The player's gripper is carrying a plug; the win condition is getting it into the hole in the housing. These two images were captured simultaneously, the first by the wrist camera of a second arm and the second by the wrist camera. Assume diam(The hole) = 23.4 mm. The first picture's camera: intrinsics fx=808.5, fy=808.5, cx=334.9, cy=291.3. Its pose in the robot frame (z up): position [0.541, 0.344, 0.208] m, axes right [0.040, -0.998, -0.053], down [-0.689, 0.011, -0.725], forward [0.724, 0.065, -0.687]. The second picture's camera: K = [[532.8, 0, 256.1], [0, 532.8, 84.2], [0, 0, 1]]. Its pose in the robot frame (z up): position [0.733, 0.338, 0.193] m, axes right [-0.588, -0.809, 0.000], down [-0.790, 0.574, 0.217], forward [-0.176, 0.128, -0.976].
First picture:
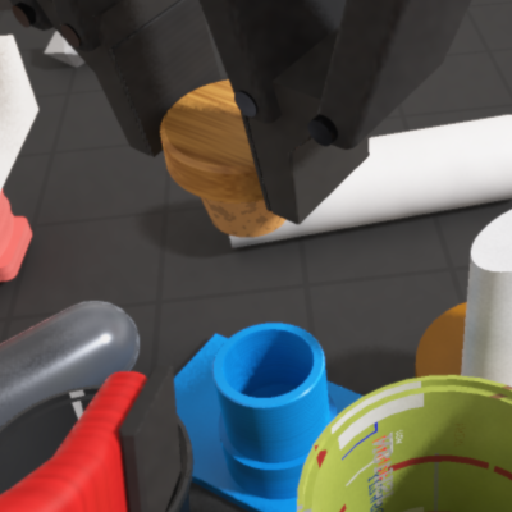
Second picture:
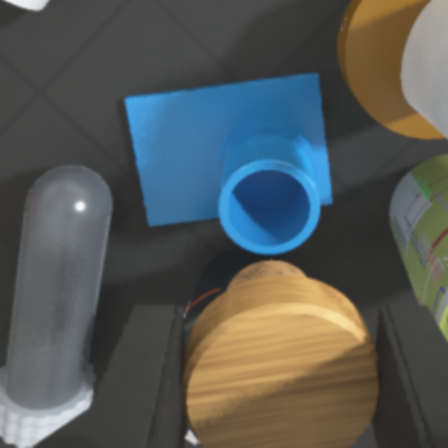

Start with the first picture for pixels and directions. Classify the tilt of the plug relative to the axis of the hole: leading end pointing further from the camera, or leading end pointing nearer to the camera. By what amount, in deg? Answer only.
Further, 4°

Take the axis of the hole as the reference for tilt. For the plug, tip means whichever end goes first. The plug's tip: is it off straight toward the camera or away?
Away, by 4°.

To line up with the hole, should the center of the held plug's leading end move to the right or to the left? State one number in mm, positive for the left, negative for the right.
1.5

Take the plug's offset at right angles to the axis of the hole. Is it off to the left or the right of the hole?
right

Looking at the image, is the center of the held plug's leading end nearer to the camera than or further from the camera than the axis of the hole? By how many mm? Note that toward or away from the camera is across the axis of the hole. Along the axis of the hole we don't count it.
Further, 2.7 mm
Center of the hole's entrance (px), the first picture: (268, 362)
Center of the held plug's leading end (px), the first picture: (250, 210)
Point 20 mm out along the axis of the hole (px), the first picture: (258, 306)
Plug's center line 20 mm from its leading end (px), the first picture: (241, 134)
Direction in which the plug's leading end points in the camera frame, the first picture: [0.01, 0.68, 0.73]
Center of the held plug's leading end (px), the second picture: (269, 300)
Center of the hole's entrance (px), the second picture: (268, 208)
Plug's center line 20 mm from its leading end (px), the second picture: (281, 378)
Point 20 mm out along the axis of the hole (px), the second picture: (270, 244)
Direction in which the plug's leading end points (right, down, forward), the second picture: [-0.07, -0.23, 0.97]
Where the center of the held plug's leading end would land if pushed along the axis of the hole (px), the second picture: (265, 198)
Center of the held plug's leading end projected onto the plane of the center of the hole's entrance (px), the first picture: (272, 353)
